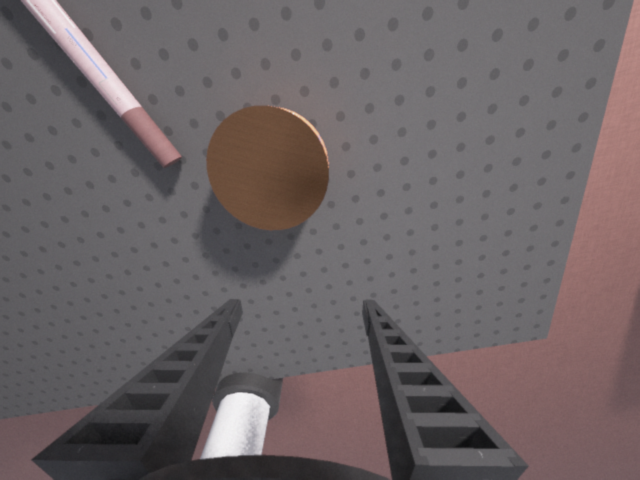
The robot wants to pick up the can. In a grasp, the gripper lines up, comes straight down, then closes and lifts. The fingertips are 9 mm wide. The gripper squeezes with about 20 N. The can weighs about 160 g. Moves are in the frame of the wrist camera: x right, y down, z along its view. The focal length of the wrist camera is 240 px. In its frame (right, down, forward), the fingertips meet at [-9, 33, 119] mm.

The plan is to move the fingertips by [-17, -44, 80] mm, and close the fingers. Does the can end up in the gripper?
No.

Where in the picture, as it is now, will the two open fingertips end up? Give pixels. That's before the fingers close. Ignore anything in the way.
[253, 226] and [325, 226]

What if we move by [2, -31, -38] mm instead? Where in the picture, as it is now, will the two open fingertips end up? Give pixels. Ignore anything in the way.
[210, 244] and [386, 245]

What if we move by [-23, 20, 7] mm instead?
[202, 340] and [316, 341]

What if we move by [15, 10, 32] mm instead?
[282, 307] and [377, 307]

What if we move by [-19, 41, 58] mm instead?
[241, 339] and [322, 340]

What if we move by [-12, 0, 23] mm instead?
[234, 295] and [335, 295]

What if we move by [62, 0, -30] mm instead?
[381, 328] and [543, 329]

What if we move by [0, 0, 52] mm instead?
[265, 285] and [349, 286]
